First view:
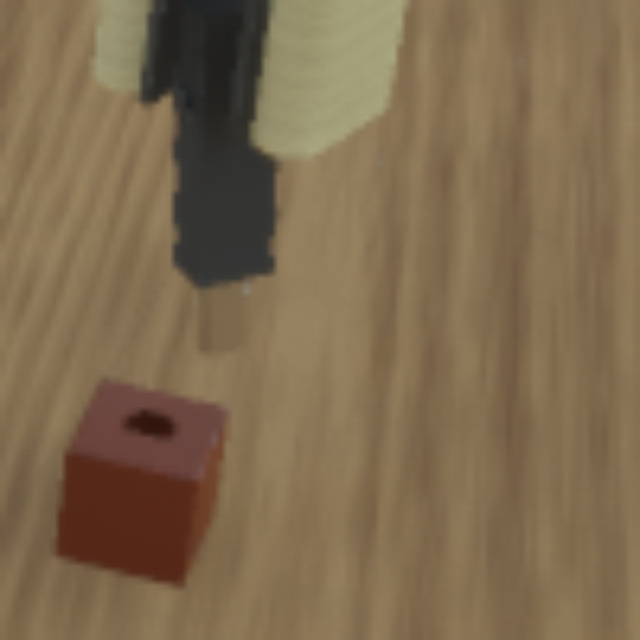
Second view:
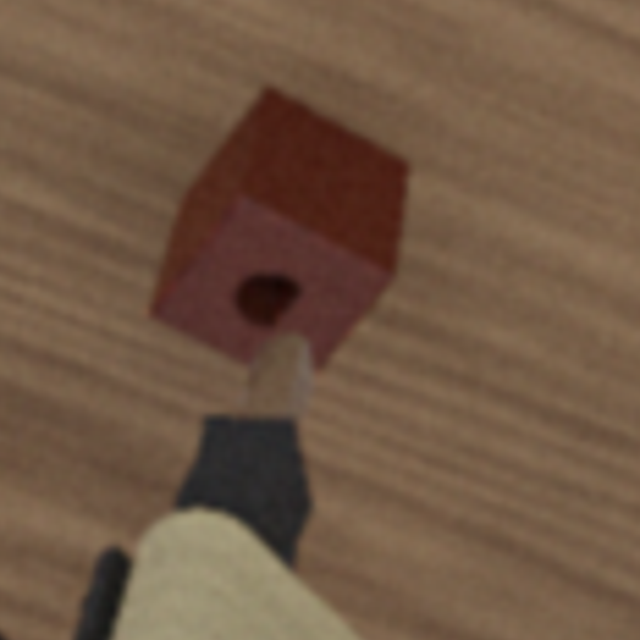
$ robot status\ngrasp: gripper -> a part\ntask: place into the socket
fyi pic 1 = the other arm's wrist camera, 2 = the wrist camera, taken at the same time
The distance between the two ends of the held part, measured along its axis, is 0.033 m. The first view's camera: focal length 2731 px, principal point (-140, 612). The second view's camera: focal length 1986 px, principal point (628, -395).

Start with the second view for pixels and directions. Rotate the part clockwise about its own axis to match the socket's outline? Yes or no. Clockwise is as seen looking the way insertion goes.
yes

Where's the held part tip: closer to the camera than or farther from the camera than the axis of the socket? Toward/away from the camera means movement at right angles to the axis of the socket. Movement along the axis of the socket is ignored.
closer

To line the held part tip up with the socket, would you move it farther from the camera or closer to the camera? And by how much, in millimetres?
farther, 5.1 mm

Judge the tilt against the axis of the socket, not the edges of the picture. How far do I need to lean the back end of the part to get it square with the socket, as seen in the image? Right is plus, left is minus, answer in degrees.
5°

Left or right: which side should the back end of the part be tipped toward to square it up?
Right

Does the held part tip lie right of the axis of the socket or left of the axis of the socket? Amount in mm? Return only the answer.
right, 2.2 mm

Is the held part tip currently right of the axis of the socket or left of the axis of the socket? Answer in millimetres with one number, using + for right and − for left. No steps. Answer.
+2.2
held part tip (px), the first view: (221, 346)
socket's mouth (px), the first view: (149, 426)
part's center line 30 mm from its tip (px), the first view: (228, 33)
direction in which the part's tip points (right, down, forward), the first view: [0.05, 0.82, 0.56]
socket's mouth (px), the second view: (270, 300)
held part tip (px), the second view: (292, 358)
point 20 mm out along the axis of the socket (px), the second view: (220, 533)
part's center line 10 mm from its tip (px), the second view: (250, 489)
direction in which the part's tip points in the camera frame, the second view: [0.09, -0.44, 0.89]
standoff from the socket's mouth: 10.4 mm
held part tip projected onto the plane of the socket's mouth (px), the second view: (313, 247)
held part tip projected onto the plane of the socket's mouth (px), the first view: (207, 440)
